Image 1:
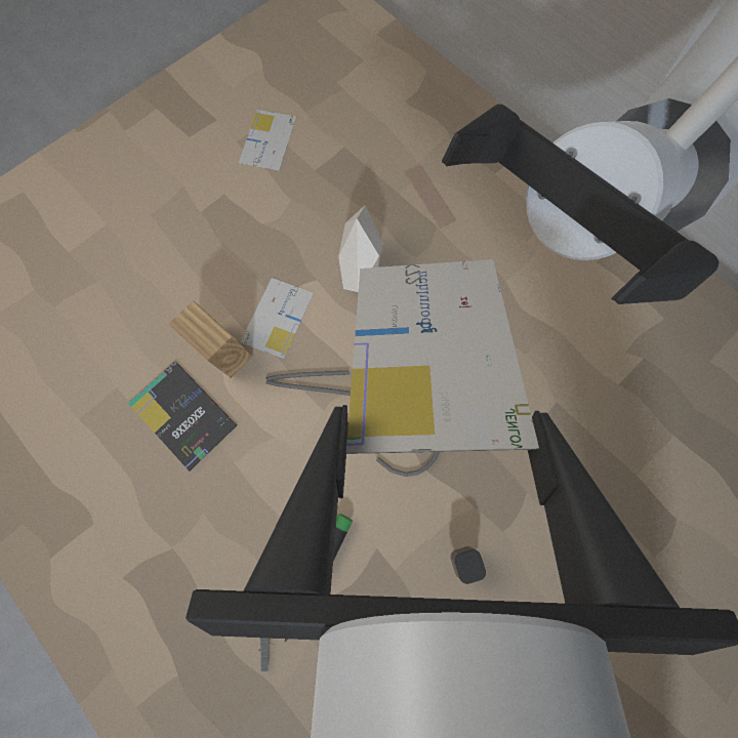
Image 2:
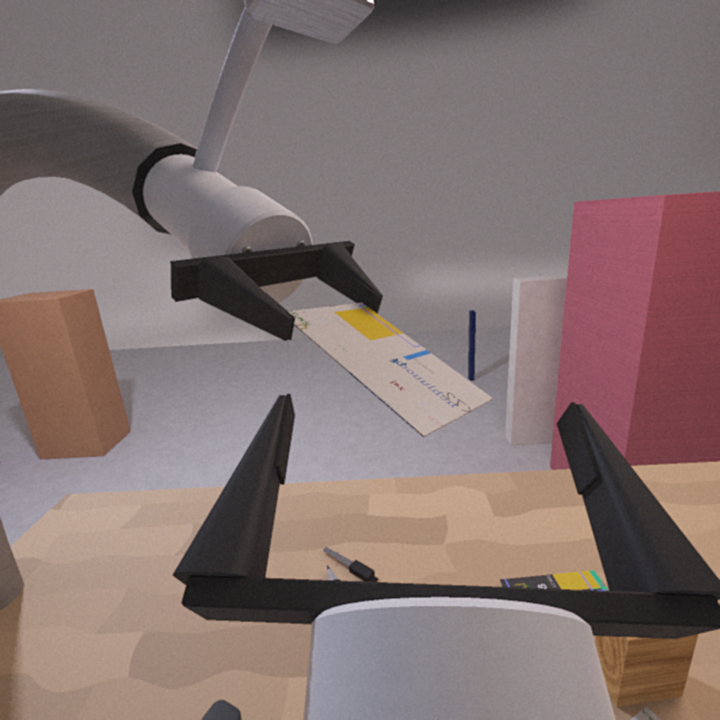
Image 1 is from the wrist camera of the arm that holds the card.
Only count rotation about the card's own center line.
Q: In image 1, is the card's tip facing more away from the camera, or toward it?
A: away
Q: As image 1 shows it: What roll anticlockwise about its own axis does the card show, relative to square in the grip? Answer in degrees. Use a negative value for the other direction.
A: 6.5
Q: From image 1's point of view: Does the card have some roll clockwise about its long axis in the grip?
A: no
